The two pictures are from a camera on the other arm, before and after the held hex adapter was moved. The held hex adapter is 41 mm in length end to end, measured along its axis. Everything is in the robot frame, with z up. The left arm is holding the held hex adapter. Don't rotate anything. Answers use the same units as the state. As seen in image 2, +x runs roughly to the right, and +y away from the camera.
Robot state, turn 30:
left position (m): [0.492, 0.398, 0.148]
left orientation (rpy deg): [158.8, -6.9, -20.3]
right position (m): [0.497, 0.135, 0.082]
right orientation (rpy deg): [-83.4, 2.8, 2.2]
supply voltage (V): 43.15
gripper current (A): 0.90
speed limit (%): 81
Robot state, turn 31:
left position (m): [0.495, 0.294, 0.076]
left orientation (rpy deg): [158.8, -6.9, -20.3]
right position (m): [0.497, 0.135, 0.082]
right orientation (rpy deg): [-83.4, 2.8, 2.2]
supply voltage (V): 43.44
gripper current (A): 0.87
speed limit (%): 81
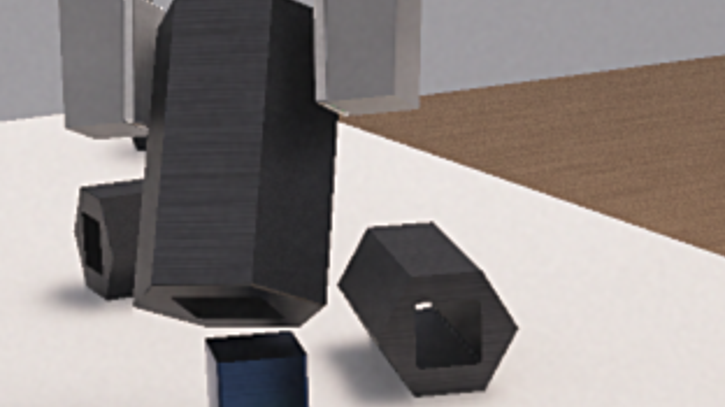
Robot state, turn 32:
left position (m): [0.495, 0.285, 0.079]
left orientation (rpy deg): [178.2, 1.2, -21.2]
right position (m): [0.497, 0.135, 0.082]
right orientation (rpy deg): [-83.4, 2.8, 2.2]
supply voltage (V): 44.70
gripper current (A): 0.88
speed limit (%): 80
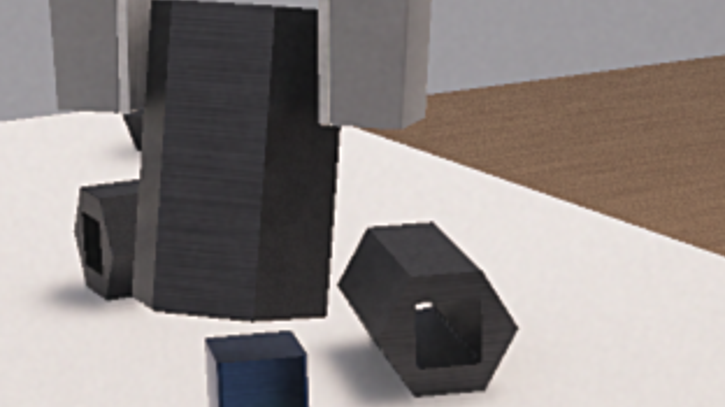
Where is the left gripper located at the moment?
[0.495, 0.285, 0.079]
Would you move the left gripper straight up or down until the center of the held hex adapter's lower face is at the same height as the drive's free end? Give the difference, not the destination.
[0.000, 0.000, -0.006]
